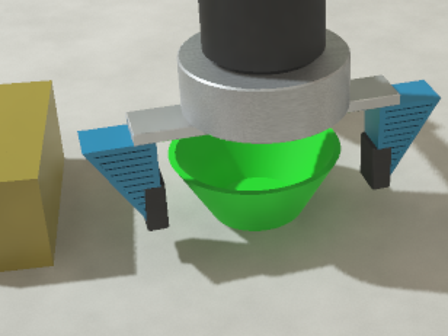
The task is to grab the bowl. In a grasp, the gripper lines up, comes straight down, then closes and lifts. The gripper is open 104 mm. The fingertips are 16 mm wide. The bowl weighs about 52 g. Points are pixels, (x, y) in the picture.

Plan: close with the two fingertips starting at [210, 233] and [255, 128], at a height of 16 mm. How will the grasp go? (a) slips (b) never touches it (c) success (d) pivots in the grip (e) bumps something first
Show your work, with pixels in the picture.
Way in: clear.
The fingers overlap it by 19 mm from their tips.
Width at the pads: 86 mm
Once gripped, the pads press on it head-on.
Weight: about 52 g
Center of mass: [256, 179], 12 mm horizontally from the middle of where it's gripped
The pads can hold that.
Answer: c
